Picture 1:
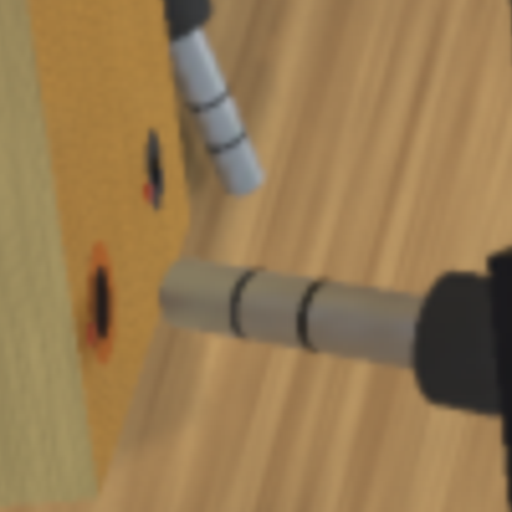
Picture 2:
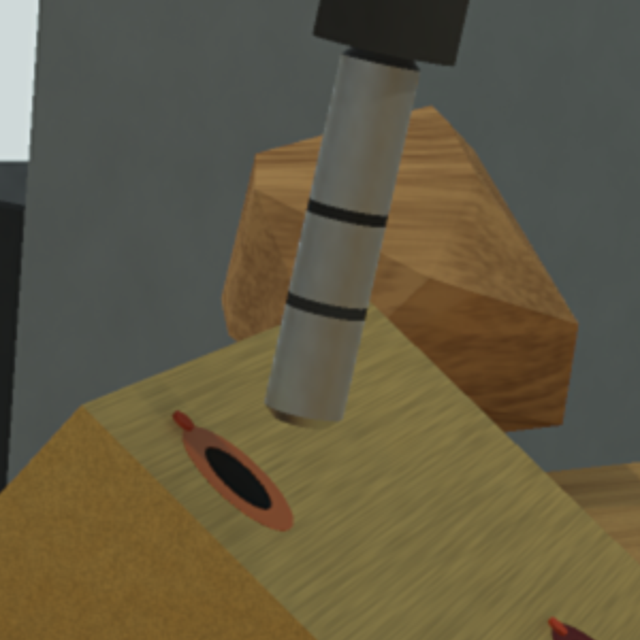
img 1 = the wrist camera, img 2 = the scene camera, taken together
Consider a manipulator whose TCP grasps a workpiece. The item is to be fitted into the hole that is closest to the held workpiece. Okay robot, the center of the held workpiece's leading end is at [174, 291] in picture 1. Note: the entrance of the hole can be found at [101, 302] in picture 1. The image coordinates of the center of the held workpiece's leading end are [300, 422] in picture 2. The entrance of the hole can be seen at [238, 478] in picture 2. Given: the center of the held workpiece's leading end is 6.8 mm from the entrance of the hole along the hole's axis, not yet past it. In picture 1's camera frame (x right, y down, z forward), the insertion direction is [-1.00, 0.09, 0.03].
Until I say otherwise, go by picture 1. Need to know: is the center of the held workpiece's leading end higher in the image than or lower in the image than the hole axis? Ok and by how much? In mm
higher, 1 mm
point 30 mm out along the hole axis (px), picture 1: [419, 277]
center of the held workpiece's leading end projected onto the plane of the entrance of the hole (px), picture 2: [244, 482]
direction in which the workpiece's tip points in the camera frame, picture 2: [-0.22, 0.97, 0.07]
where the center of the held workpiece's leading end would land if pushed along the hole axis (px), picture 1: [102, 296]
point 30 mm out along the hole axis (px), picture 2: [492, 205]
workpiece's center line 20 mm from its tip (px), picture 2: [355, 174]
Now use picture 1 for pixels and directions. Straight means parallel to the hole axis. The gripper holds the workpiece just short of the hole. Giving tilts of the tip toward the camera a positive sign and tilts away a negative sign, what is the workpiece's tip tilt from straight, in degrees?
-29°
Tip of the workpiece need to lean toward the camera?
Yes
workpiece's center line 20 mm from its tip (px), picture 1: [350, 321]
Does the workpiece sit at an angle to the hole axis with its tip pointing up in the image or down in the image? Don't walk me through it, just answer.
up
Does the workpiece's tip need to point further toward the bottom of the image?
Yes
